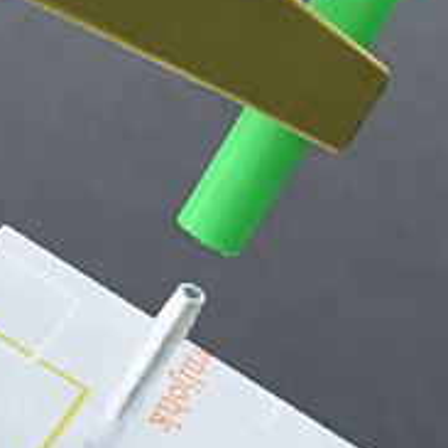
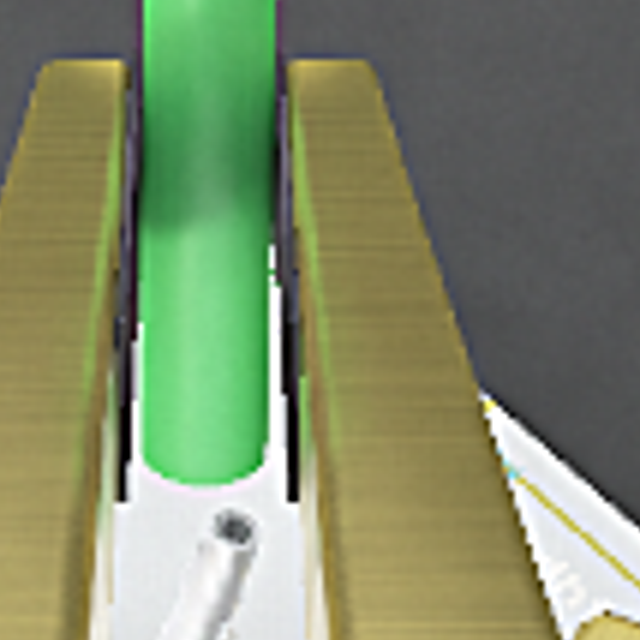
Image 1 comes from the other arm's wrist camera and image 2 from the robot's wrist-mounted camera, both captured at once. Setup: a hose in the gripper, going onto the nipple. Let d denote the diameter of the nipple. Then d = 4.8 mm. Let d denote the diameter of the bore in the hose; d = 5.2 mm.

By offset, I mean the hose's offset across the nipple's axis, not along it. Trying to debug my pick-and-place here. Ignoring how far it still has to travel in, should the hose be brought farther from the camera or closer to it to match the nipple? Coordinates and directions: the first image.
Closer
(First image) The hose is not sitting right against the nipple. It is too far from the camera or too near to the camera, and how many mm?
Too far from the camera, by 3.5 mm.
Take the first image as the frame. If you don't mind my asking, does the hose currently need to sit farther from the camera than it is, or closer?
closer
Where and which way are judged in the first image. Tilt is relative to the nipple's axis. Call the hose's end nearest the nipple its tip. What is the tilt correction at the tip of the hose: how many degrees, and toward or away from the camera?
20° away from the camera
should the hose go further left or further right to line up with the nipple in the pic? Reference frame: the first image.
further right
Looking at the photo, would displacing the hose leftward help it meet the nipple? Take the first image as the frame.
No
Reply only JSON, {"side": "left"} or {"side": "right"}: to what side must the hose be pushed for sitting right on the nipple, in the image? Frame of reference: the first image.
{"side": "right"}
